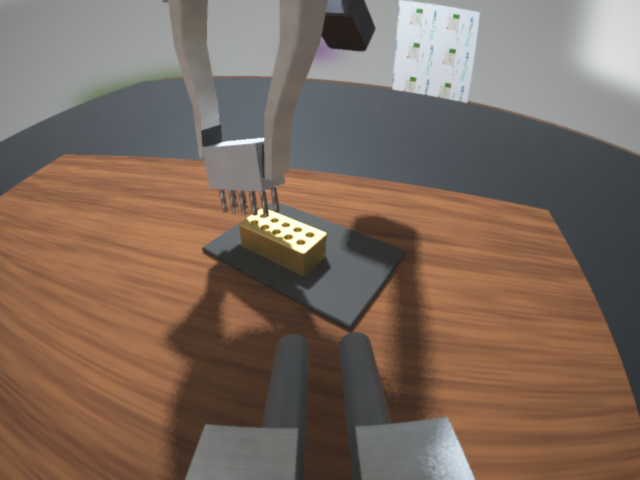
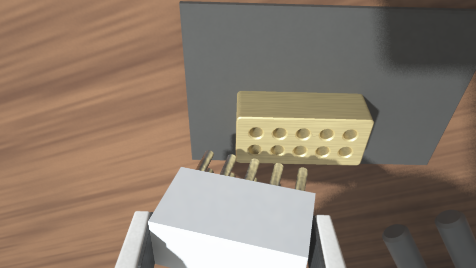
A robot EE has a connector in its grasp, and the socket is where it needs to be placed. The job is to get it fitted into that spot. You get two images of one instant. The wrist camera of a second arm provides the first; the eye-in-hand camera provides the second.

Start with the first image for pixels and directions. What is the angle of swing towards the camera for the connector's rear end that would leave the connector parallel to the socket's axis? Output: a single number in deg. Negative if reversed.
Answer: 15
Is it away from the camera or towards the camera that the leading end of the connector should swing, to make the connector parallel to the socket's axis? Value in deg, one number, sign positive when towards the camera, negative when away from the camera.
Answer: -15
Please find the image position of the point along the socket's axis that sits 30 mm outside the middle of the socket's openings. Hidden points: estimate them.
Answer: (279, 177)
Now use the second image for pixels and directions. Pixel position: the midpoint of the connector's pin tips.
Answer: (254, 171)
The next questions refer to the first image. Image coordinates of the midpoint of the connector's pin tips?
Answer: (250, 211)
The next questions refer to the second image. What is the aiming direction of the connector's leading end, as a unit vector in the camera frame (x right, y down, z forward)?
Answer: [0.24, -0.54, 0.81]
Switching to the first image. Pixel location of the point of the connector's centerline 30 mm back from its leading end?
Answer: (240, 156)
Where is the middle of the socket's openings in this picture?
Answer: (281, 228)
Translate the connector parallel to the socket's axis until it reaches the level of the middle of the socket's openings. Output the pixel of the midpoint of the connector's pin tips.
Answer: (251, 223)
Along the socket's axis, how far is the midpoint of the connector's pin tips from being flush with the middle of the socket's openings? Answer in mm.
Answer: 8 mm
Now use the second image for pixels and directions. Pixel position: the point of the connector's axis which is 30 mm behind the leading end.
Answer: (231, 238)
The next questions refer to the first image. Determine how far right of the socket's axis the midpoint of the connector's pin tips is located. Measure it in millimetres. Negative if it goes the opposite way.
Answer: -16
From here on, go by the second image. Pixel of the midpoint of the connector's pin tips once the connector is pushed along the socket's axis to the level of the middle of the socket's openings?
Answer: (253, 154)
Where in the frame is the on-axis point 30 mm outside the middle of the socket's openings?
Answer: (314, 214)
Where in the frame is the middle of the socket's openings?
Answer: (301, 143)
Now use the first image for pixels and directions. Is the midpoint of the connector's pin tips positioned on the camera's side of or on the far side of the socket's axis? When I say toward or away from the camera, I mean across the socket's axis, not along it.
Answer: Far side
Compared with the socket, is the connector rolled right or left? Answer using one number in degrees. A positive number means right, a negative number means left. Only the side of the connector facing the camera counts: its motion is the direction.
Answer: 0
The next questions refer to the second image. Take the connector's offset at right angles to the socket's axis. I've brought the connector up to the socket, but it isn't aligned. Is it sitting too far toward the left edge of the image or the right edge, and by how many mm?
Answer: The left edge, 17 mm
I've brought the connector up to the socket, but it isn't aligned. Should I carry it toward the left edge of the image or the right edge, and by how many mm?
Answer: The right edge, 17 mm
